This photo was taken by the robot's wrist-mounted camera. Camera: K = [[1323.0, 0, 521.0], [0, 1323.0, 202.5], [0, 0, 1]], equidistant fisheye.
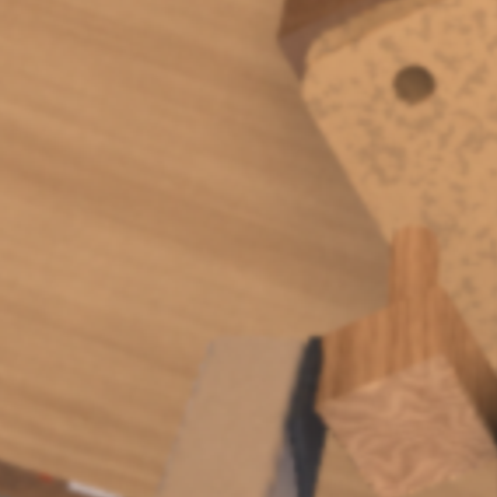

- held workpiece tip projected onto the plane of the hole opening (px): (407, 84)
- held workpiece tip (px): (414, 246)
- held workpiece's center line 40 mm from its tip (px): (411, 415)
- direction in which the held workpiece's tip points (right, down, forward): [-0.06, -0.49, 0.87]
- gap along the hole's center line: 59.4 mm
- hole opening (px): (414, 84)
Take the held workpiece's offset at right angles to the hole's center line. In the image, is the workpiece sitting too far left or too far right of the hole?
Left
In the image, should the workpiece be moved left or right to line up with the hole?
Right
